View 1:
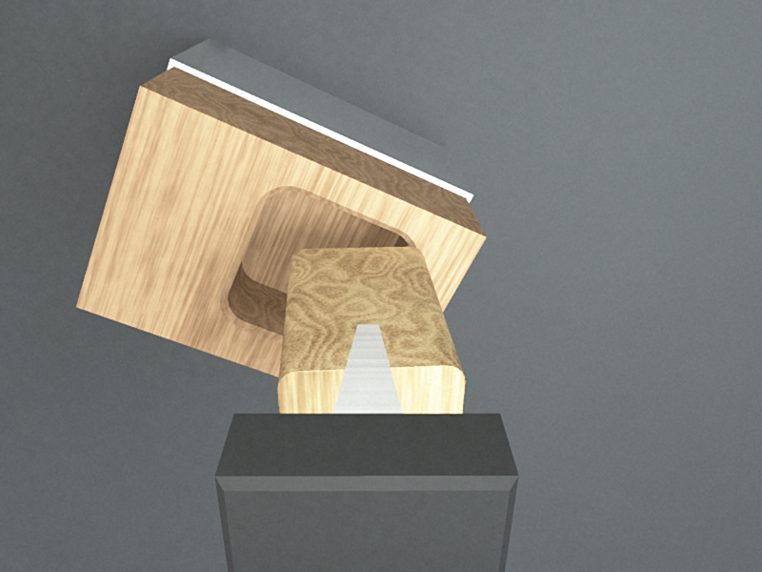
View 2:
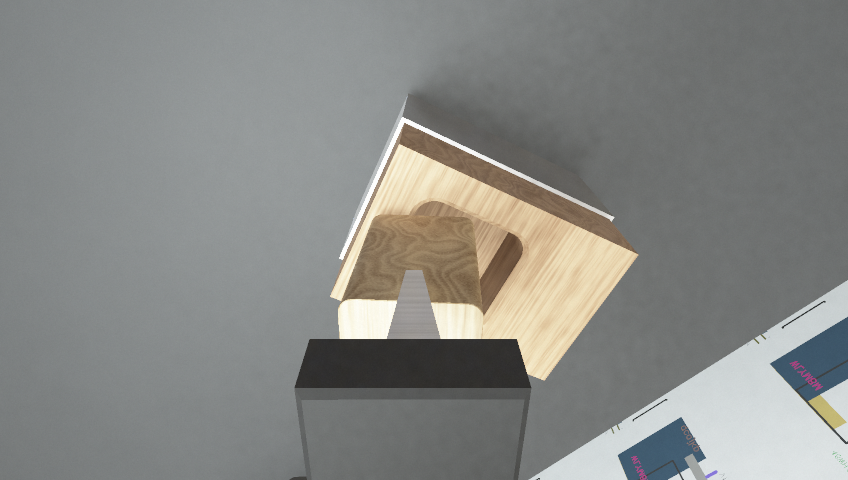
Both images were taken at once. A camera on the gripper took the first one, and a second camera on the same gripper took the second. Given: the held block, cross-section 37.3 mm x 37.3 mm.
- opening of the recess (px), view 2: (451, 268)
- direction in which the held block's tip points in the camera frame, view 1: [-0.08, -0.47, 0.88]
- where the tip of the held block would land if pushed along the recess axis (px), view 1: (357, 298)

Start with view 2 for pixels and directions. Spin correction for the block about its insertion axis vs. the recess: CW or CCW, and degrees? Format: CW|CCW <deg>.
CW 24

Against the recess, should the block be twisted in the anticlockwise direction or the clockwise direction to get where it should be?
clockwise

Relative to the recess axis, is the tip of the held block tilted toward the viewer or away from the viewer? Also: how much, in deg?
away, 1°
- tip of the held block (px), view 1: (358, 306)

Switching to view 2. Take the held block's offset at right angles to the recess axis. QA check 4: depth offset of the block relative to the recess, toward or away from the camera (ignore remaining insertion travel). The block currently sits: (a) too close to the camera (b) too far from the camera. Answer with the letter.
a

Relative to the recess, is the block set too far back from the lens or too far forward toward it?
Too far forward toward the lens, 6 mm.
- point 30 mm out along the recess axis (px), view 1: (312, 336)
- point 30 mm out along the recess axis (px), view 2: (455, 312)
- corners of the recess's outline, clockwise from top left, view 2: (424, 196), (531, 244), (476, 331), (376, 291)
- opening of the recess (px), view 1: (318, 281)

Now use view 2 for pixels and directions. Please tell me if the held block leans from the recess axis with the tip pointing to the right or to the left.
right

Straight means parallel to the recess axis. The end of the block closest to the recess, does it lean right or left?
It leans right.
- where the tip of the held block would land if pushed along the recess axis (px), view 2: (422, 255)
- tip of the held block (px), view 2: (421, 261)

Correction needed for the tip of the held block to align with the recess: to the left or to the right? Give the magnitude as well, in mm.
right, 11 mm

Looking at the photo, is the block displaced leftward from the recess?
Yes
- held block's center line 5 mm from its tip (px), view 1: (358, 314)
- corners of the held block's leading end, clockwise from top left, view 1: (289, 248), (424, 245), (419, 357), (296, 361)

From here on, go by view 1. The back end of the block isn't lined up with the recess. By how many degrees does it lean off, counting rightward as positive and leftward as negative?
+2°

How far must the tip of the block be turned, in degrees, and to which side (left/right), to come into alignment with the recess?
2 degrees, right
